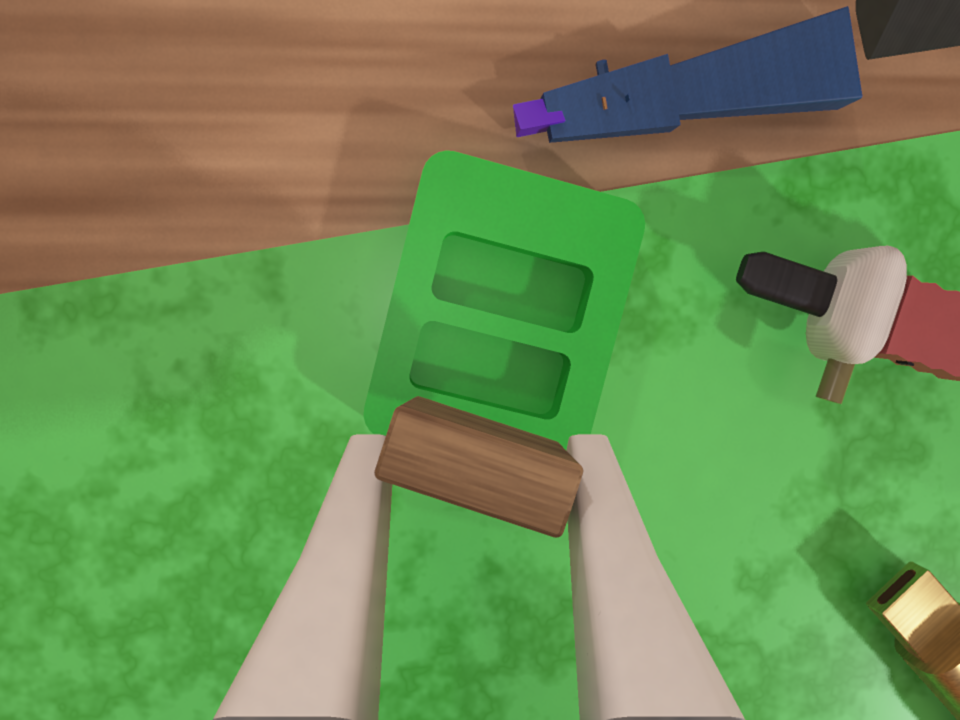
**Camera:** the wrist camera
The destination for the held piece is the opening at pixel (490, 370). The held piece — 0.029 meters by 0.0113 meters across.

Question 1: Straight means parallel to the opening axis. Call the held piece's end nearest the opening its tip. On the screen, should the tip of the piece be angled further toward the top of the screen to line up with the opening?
Yes

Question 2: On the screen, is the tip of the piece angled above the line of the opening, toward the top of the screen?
No

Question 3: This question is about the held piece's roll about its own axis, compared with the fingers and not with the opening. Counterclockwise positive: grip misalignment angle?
-18°

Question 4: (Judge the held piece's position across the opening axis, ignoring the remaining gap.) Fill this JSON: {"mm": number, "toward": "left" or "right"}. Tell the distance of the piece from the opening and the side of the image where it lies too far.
{"mm": 3.6, "toward": "left"}

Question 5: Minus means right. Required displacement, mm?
-3.6 mm

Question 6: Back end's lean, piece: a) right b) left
b

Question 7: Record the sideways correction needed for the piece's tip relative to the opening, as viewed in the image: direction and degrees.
Left, 5°

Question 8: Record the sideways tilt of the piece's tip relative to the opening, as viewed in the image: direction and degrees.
Right, 5°

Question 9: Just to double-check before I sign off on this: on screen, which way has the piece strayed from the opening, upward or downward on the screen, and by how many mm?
Downward, 13.2 mm

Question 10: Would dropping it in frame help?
No

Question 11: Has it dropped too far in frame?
Yes

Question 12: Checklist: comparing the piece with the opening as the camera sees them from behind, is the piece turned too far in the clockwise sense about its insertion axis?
Yes

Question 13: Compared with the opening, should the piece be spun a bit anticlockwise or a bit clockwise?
anticlockwise
